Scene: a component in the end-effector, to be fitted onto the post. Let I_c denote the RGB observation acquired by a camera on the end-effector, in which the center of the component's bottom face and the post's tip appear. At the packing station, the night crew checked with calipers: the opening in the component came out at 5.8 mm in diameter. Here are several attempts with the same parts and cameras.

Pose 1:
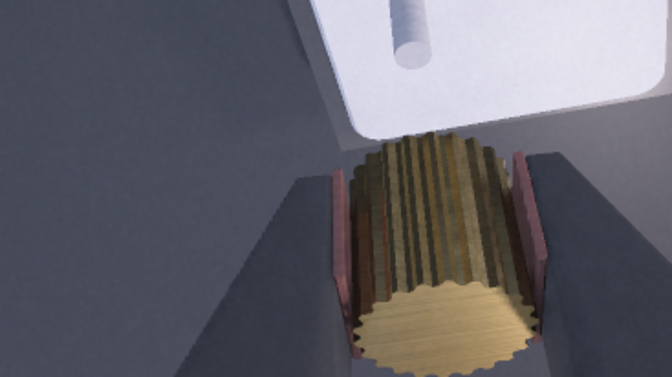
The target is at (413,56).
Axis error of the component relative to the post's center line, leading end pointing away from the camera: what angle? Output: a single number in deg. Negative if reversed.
0.3
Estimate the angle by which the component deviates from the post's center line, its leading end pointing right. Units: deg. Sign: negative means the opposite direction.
0.2
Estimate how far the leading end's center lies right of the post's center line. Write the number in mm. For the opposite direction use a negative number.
0.0
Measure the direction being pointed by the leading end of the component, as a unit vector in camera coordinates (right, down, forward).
[-0.05, -0.67, 0.74]

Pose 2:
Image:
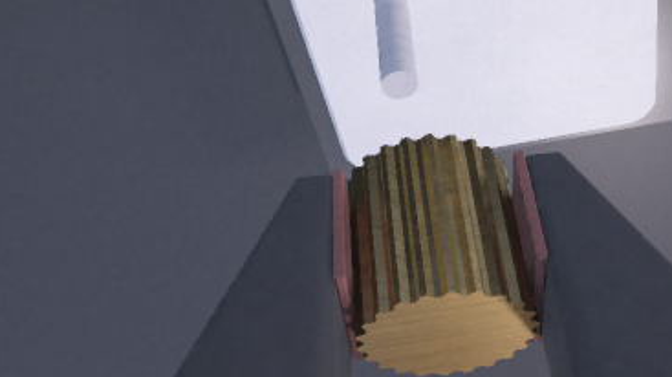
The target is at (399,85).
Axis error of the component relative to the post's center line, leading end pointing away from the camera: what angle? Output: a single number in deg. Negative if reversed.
-5.6
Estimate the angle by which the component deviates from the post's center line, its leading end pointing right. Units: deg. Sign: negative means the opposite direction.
-0.7
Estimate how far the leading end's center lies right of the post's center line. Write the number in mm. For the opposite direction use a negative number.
2.1
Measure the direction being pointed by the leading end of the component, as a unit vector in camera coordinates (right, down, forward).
[-0.07, -0.72, 0.69]

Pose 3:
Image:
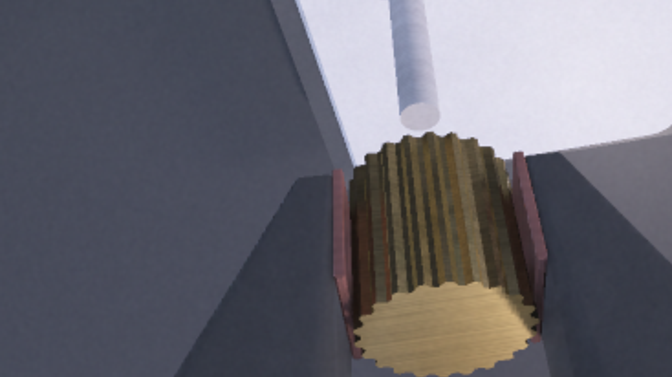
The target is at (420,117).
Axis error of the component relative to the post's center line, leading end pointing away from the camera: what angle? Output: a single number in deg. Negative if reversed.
0.0
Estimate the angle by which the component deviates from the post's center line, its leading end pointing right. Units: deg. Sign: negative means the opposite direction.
0.0
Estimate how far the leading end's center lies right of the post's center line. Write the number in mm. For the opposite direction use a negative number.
0.0
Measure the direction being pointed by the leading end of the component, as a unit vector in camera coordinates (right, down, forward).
[-0.05, -0.68, 0.74]

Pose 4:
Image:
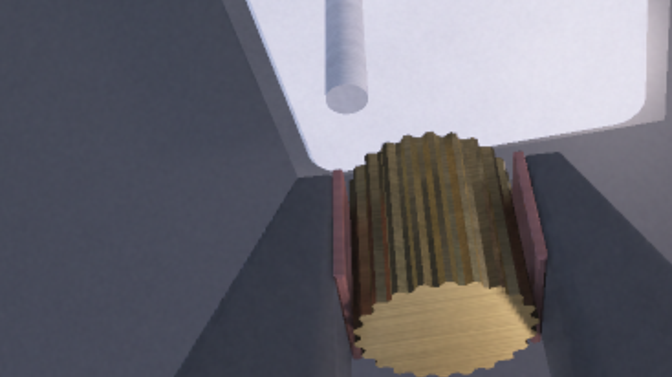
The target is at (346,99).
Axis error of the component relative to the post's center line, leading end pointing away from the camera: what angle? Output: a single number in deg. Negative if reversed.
0.0
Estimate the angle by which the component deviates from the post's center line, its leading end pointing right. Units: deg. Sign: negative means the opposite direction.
0.0
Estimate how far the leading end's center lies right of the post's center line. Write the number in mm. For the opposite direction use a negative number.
9.4
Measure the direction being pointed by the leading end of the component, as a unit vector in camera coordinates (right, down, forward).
[-0.05, -0.68, 0.74]

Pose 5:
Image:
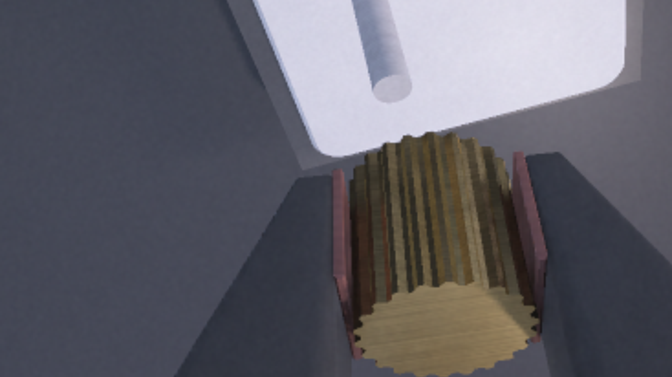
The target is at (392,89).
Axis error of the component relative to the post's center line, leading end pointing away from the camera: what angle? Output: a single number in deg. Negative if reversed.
2.9
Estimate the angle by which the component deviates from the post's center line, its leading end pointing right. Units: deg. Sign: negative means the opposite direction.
6.6
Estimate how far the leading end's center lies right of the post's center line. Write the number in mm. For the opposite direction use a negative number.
1.3
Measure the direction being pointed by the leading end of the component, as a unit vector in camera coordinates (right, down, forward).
[-0.05, -0.68, 0.74]

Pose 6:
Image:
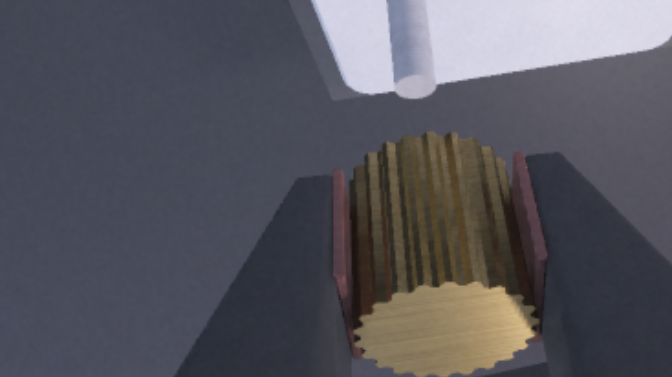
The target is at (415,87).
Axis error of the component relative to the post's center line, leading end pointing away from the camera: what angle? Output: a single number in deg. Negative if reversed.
11.0
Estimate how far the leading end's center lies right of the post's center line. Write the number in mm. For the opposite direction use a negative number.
0.2
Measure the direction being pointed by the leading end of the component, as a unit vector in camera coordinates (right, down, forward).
[-0.05, -0.68, 0.74]

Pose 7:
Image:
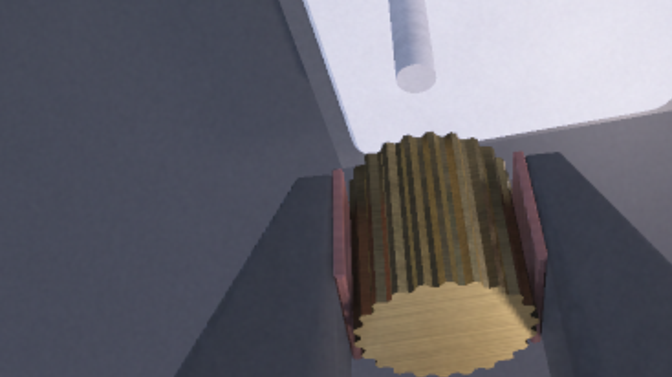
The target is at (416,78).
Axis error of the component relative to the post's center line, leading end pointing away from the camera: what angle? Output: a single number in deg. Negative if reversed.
0.0
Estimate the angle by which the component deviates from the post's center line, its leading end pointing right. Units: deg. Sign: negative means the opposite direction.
0.0
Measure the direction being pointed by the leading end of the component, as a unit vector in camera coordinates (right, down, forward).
[-0.05, -0.68, 0.74]

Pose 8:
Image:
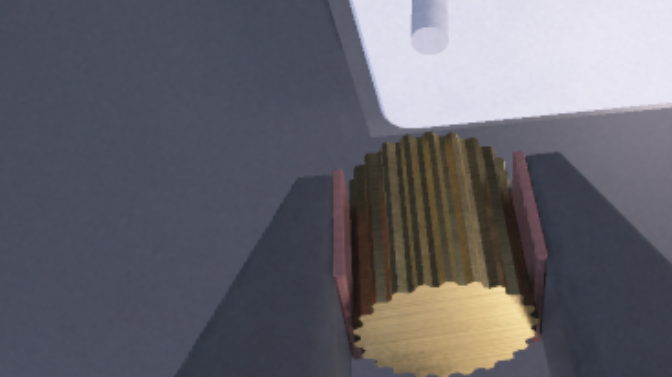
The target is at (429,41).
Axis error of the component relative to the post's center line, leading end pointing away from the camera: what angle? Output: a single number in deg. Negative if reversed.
0.2
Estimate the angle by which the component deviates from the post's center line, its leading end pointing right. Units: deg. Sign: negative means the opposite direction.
-5.7
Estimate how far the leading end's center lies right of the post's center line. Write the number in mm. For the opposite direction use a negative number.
0.0
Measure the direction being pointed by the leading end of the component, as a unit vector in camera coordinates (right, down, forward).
[-0.05, -0.68, 0.74]
